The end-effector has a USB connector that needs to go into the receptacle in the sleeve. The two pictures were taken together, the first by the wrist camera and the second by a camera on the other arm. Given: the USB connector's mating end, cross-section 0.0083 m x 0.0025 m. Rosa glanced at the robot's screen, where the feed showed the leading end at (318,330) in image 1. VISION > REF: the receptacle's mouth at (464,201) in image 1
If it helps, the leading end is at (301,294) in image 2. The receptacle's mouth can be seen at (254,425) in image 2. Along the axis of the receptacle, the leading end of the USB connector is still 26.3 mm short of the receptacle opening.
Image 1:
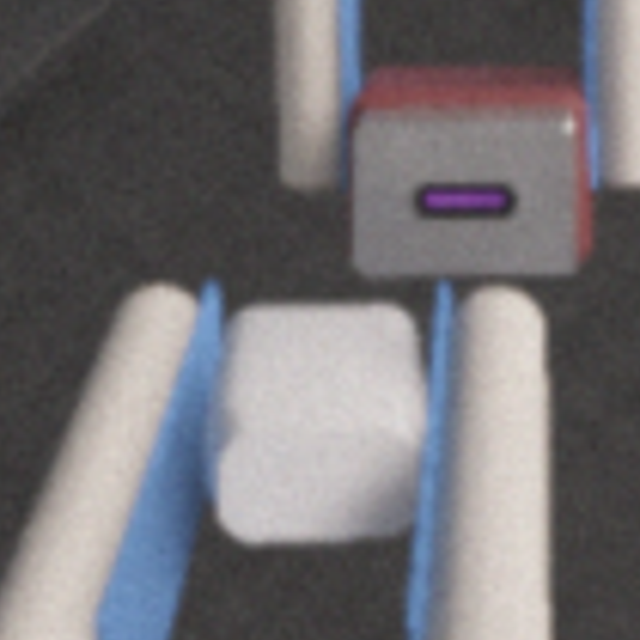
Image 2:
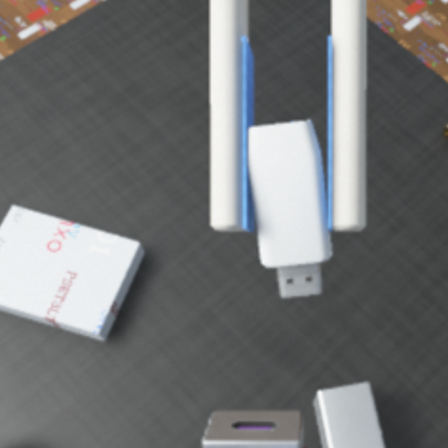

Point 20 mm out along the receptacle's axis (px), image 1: (455,258)
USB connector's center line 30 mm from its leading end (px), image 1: (319,471)
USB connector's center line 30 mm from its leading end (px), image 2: (281,137)
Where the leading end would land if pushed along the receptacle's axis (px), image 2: (302,416)
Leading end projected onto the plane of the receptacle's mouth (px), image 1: (352,243)
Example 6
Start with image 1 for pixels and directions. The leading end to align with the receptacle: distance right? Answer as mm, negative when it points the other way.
9.7
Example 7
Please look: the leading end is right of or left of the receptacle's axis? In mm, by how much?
Left, 9.7 mm
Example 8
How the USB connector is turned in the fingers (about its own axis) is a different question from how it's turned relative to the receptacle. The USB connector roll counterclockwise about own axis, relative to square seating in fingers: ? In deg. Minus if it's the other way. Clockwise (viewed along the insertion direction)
0.0
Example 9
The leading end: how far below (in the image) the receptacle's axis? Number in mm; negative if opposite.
3.7
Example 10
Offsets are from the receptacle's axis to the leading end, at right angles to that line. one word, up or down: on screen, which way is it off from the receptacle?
down
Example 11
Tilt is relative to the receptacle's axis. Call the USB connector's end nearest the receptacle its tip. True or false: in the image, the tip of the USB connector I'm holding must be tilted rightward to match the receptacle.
True
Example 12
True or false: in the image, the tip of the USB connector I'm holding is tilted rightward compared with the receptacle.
False
